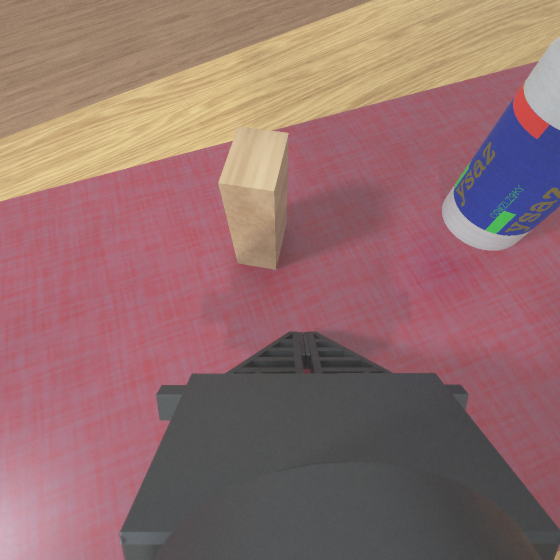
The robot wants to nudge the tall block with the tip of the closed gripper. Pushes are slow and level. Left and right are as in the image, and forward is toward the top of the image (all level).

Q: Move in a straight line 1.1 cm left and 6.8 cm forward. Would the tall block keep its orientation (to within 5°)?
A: No.

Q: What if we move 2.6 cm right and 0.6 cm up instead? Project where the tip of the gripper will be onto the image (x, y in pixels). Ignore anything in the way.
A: (362, 334)

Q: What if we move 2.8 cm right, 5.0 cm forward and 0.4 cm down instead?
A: (351, 249)

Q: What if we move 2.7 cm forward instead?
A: (300, 285)

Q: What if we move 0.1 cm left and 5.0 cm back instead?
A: (302, 463)
